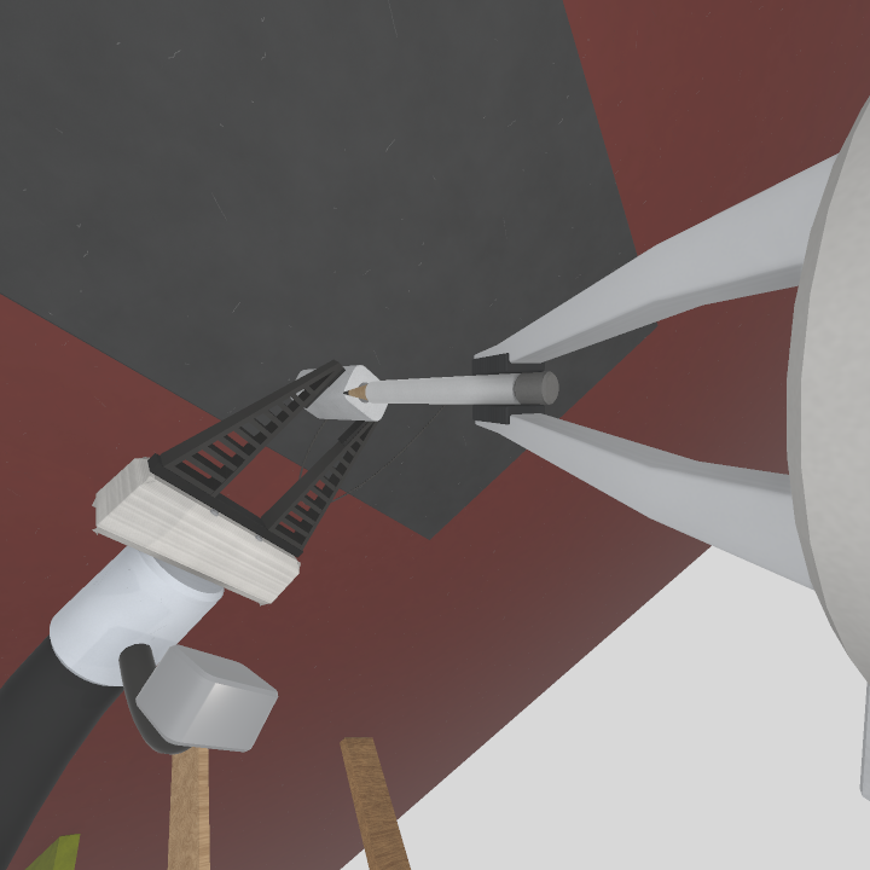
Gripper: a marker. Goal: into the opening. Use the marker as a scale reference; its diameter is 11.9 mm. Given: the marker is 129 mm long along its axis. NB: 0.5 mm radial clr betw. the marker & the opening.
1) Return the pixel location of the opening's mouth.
(365, 392)

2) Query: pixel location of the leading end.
(343, 393)

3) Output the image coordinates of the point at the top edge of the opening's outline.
(364, 382)

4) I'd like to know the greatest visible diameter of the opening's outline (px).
21 px

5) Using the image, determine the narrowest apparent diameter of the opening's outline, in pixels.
16 px

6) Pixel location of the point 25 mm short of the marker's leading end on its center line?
(371, 392)

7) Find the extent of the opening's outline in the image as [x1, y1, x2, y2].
[357, 382, 372, 402]

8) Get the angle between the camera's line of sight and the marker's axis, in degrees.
35 deg

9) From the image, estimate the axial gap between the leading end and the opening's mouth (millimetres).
6 mm

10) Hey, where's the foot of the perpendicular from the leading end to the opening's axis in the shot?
(371, 392)

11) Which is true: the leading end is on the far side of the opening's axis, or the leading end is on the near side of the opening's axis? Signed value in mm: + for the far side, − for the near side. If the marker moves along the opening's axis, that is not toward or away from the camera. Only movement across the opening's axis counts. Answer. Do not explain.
-21

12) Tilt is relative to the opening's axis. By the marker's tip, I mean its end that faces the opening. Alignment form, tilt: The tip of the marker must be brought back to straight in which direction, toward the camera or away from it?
The tip must be brought back 3° toward the camera.

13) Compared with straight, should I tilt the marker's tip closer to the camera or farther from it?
Closer to the camera.

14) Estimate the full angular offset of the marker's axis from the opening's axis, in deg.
3 deg
